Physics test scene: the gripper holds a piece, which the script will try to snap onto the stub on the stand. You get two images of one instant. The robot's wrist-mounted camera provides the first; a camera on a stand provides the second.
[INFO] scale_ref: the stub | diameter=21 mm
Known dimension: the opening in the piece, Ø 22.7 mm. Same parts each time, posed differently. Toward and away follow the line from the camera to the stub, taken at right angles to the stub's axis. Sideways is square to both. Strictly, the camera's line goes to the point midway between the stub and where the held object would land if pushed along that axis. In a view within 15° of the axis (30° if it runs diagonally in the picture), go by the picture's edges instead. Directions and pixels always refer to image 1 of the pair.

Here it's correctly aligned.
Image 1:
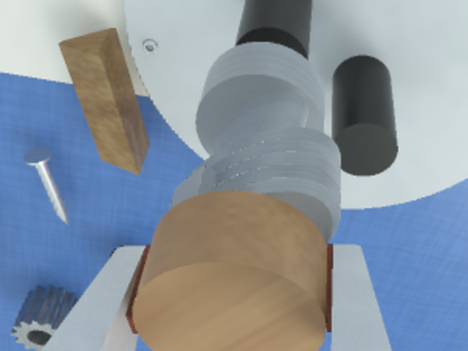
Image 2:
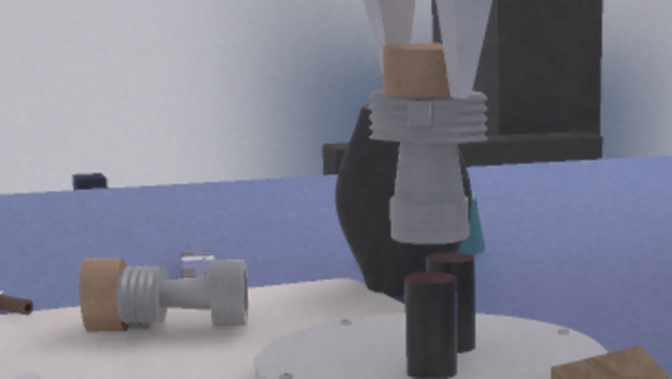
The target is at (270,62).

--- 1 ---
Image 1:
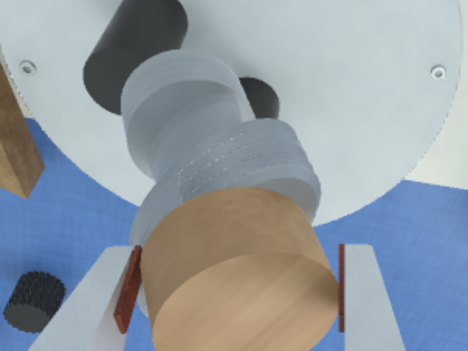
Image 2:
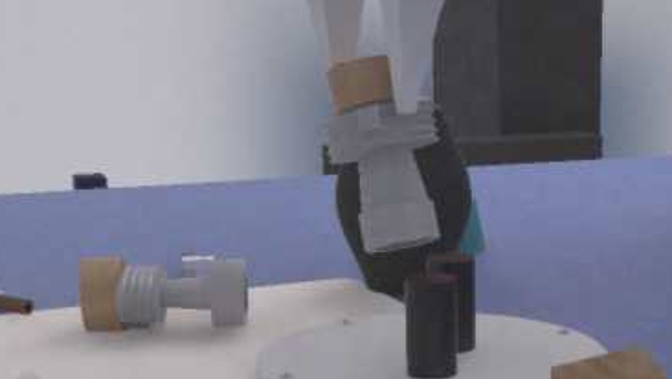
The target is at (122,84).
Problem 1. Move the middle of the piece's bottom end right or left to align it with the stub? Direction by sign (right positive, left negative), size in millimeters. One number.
-16

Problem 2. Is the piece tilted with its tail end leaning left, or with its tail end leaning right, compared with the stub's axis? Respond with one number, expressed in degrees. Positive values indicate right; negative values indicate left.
+17

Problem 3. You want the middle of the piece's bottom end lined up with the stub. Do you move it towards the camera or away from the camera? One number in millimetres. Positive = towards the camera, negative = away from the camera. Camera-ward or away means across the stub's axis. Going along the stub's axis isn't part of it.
-9

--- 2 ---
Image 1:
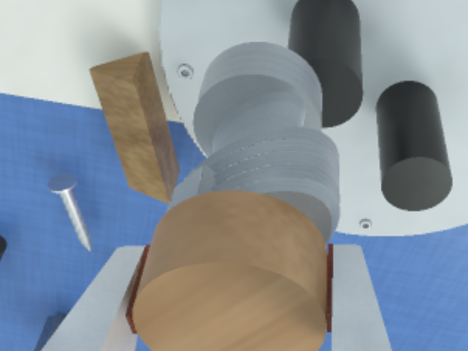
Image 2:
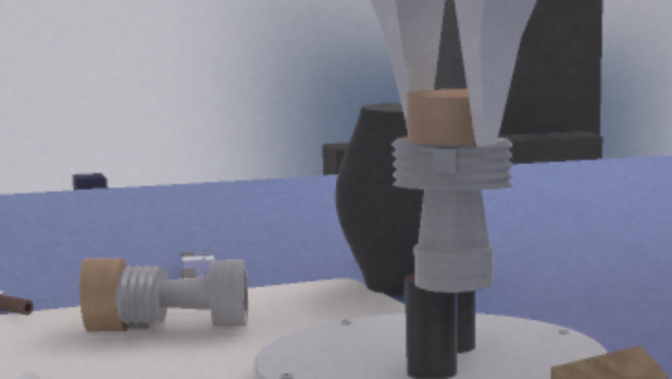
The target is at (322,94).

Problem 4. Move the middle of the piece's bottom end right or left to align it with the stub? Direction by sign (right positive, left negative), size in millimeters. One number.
+16

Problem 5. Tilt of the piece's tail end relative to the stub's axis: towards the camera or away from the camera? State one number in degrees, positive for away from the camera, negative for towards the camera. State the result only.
0

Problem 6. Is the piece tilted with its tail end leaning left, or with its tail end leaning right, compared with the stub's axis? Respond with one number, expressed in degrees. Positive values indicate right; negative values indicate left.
+1

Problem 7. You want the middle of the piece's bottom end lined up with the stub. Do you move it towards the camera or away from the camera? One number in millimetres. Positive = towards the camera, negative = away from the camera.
+2
